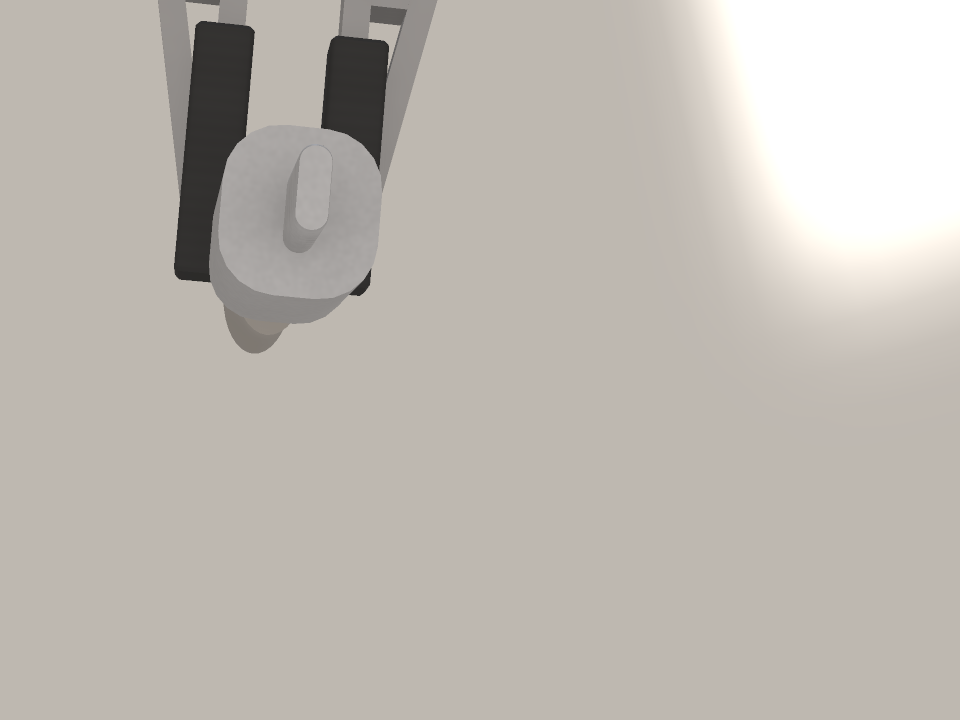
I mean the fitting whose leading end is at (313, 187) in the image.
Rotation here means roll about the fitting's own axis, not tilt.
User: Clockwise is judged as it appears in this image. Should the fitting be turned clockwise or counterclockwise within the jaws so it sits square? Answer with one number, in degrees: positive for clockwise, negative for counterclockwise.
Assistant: 0
